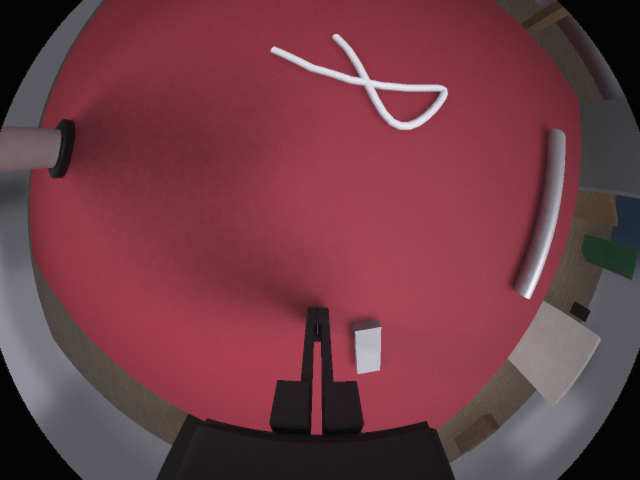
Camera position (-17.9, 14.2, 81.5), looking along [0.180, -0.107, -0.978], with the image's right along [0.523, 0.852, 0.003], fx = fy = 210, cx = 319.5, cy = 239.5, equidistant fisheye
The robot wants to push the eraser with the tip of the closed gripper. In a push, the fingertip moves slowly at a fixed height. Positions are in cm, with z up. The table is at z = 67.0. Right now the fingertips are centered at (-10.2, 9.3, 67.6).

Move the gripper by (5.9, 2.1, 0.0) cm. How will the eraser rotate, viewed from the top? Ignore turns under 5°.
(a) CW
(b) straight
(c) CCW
a

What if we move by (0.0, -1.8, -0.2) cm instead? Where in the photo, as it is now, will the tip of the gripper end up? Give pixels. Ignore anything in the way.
(298, 326)
